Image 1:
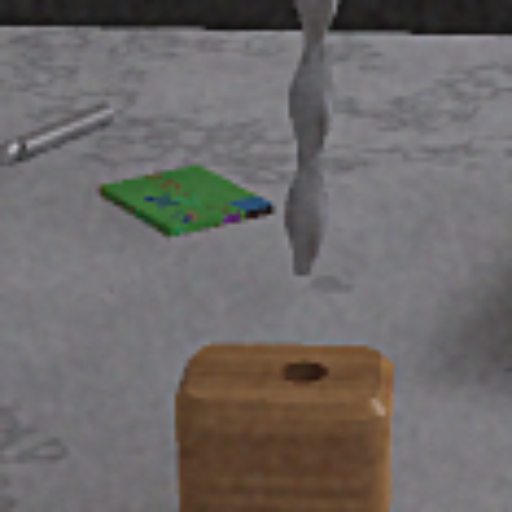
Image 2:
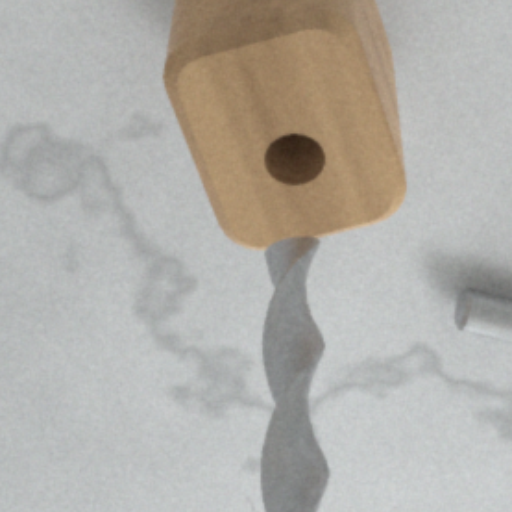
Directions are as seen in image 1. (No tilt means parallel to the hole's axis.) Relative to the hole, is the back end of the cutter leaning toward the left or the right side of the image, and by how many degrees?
Toward the right side, 3 degrees

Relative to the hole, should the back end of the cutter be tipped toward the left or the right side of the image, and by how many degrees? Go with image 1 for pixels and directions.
Toward the left side, 3 degrees
